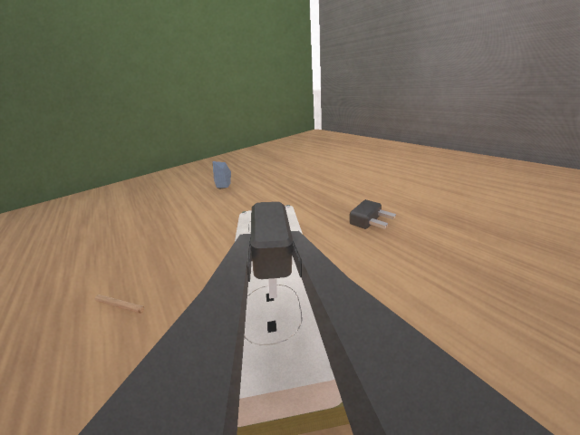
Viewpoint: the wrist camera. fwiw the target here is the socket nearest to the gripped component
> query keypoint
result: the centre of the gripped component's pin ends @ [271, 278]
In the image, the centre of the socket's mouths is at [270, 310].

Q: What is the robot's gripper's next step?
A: Swing the gripped component's tail end 6° left and 8° farther from the camera, pivoting on its leading end. Shift the gripped component 3.9 mm left and 4.7 mm closer to the camera. Then push it straight in.
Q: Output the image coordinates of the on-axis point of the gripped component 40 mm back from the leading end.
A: [269, 219]
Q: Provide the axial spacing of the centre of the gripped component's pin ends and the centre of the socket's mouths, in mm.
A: 19.4 mm
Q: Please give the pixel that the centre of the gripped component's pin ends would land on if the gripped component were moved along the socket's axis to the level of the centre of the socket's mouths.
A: [276, 303]
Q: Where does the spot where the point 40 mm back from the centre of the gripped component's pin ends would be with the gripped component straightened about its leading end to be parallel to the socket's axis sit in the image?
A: [260, 215]
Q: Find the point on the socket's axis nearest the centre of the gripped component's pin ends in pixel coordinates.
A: [265, 285]
